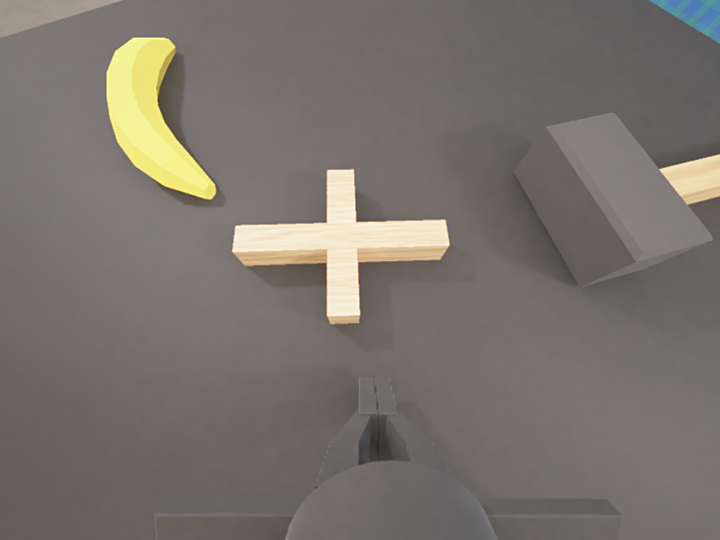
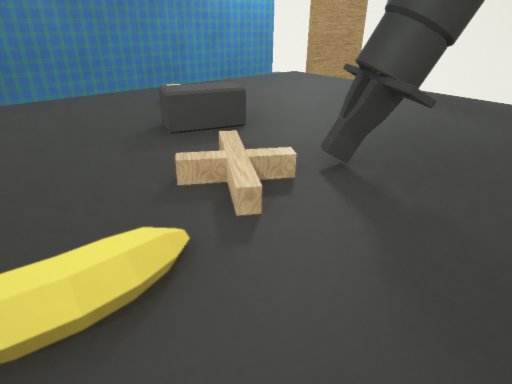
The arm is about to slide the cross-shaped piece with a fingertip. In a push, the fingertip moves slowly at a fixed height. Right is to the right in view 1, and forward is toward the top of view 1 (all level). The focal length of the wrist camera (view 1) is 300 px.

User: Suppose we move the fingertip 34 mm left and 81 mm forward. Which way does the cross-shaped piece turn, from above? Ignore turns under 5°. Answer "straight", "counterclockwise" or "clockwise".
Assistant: clockwise

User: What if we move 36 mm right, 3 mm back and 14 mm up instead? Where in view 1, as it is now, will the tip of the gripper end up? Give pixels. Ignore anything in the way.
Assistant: (450, 406)

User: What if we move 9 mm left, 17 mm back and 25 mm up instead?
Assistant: (357, 443)

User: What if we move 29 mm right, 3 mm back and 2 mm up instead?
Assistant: (429, 406)

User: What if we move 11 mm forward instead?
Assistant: (373, 378)

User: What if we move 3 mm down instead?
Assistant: (373, 399)
